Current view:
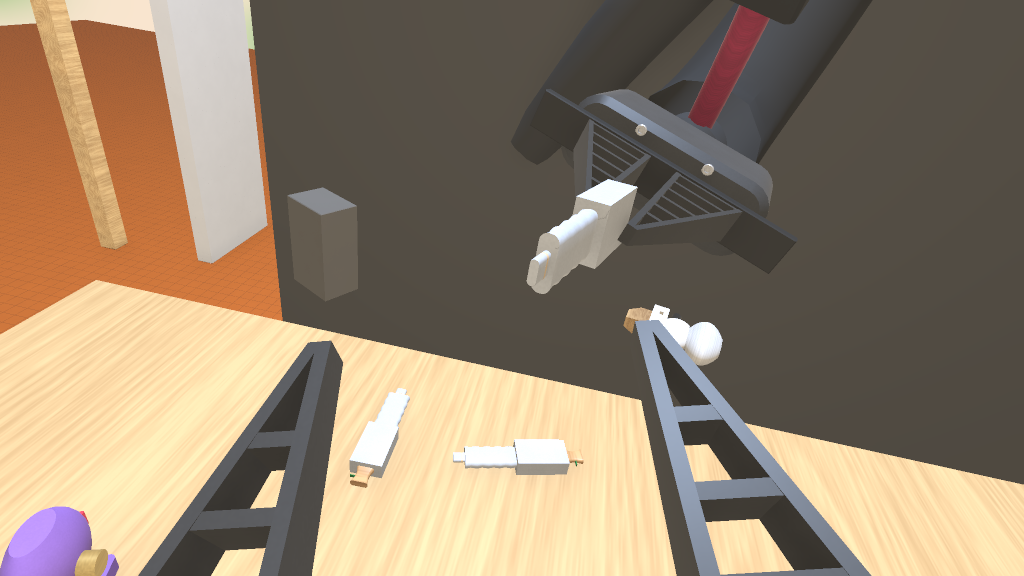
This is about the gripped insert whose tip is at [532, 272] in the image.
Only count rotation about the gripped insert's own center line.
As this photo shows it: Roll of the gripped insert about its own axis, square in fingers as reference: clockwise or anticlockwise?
Anticlockwise
